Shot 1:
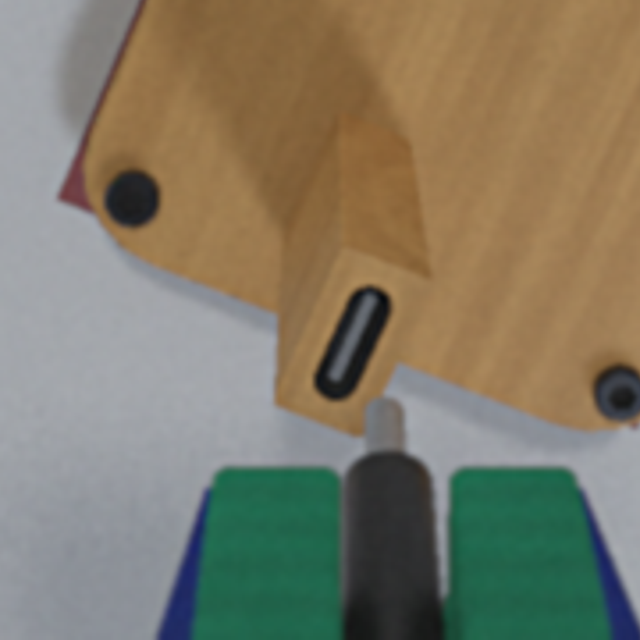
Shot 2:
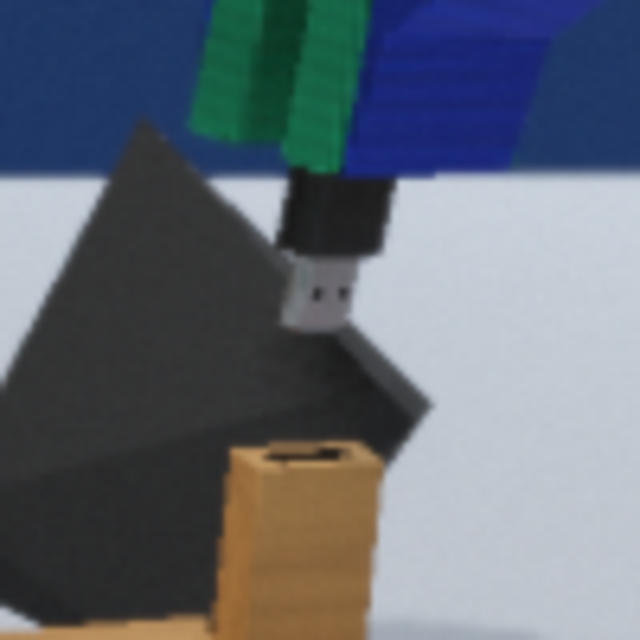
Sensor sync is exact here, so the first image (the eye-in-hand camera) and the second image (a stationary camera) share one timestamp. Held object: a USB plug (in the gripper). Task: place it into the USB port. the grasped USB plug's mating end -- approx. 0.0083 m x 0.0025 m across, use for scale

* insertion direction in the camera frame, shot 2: [-0.11, 0.99, 0.09]
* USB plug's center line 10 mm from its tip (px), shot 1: [388, 573]
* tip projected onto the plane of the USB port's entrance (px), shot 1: [377, 355]
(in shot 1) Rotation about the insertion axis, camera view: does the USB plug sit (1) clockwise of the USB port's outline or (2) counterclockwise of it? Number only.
2
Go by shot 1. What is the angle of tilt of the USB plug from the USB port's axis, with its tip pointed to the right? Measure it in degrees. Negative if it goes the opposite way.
1.2
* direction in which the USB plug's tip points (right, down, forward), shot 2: [-0.19, 0.98, -0.01]
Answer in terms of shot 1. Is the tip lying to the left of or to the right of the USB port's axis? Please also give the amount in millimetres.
1.6 mm right
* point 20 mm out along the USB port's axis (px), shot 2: [329, 245]
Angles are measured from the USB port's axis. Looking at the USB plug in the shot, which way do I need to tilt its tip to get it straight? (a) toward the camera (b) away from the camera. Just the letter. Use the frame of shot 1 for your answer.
b
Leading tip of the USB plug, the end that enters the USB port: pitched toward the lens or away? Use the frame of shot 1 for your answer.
Toward the lens
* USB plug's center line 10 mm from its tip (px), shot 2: [334, 220]
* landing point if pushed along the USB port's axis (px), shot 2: [301, 449]
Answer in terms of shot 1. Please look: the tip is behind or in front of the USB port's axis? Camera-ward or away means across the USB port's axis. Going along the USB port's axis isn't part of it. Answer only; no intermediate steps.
behind
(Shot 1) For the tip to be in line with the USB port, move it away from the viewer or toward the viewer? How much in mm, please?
0.9 mm toward
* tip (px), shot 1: [384, 451]
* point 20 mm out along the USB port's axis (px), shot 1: [360, 519]
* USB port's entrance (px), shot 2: [308, 455]
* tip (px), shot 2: [313, 325]
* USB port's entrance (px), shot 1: [352, 343]
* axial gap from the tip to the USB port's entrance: 11.8 mm
